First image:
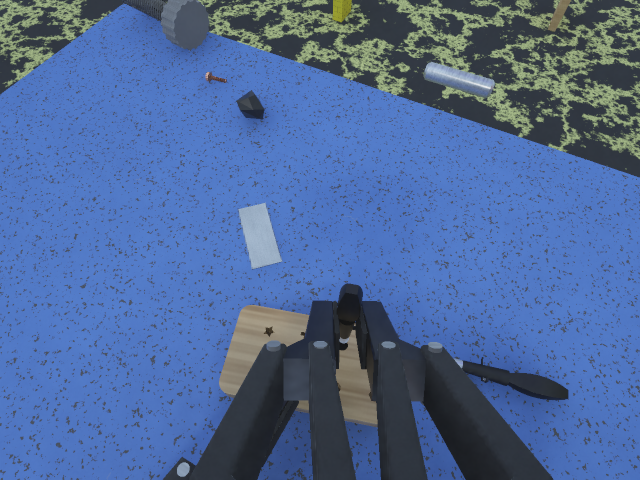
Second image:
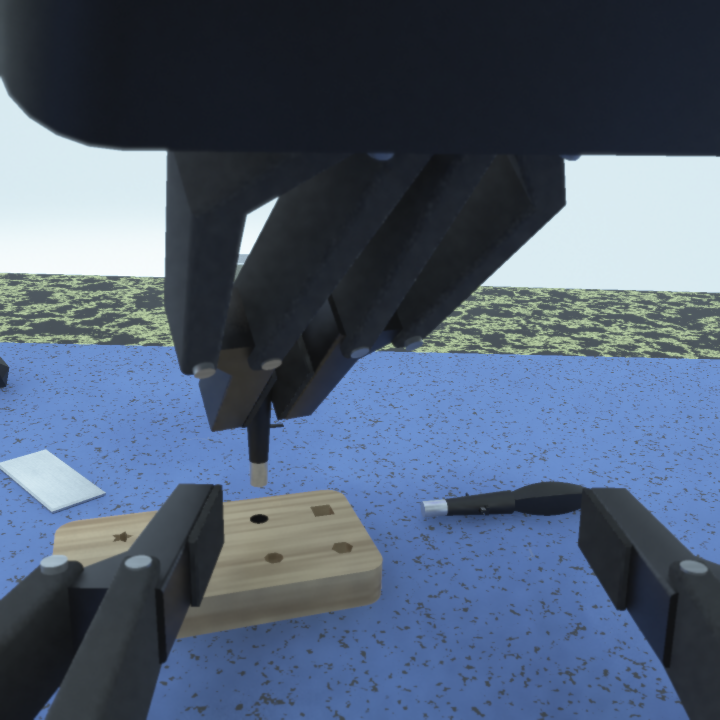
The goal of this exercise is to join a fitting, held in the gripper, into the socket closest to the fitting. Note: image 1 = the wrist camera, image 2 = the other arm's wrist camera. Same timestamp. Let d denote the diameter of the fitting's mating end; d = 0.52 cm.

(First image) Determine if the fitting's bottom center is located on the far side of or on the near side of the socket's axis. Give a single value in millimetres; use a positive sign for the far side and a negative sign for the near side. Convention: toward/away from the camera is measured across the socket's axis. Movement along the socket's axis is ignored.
0
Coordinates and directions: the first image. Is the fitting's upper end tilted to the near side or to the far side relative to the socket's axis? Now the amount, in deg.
0 deg
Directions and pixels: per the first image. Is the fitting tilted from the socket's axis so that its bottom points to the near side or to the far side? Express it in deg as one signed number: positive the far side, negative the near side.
0
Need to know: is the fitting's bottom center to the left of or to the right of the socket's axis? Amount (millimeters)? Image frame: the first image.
0 mm
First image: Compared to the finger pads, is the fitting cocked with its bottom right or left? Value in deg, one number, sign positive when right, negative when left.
0
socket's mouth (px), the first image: (342, 345)
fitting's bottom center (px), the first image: (343, 338)
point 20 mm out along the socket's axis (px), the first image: (344, 332)
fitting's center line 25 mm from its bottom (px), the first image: (346, 320)
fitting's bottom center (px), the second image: (258, 483)
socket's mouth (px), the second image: (259, 518)
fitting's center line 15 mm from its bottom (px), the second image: (258, 435)
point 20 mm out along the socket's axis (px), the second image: (258, 457)
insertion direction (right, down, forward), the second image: [-0.04, 0.95, 0.32]
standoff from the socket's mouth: 12 mm
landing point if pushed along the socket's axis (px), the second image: (259, 518)
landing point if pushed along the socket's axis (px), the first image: (342, 345)
